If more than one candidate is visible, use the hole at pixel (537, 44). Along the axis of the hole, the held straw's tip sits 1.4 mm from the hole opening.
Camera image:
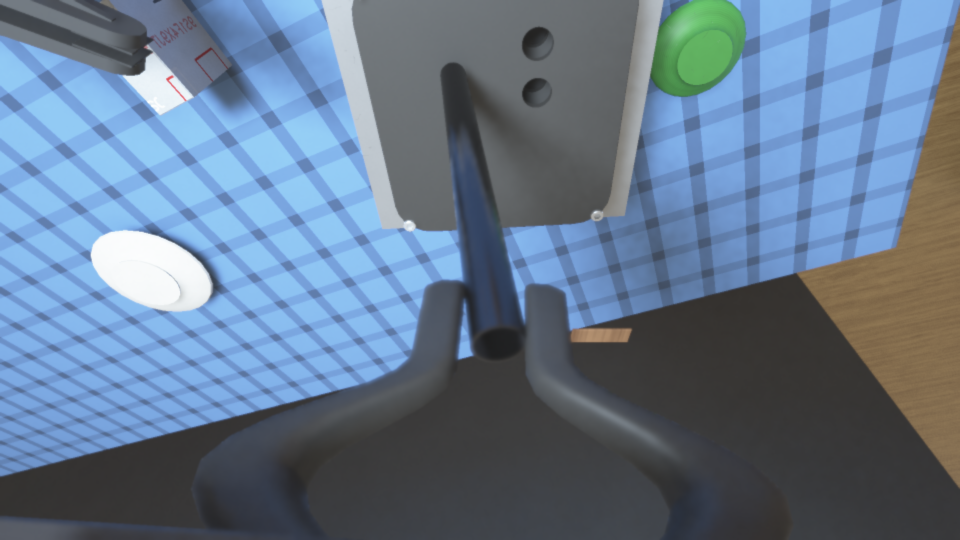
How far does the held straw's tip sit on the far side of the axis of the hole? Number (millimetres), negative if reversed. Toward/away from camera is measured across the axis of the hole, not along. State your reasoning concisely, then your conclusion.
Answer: Tip at (453, 75), hole at (537, 44)
Gap along the axis ≈ 1.4 mm
Pushed straight in, it lands at (453, 74)
Its miss has a component of 21.2 px farther from the camera
Scale that way ≈ 2.71 px/mm
Offset = 21.2 / 2.71 = 7.8 mm
Answer: 7.8
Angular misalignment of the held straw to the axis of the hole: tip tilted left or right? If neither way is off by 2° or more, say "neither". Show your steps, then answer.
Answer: Tip at (453, 75)
50 mm back along its center line: (462, 131)
If it were straight, that would be at (446, 133)
The difference has a component of 16.5 px right
At about 3.21 px/mm, that's 16.5 / 3.21 = 5.1 mm
Its rear end leans asin(5.1 / 50) = 6° that way, so its tip points left
Answer: Left
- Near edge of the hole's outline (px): (537, 26)
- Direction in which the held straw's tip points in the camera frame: [-0.10, -0.66, 0.74]
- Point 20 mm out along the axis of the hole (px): (543, 62)
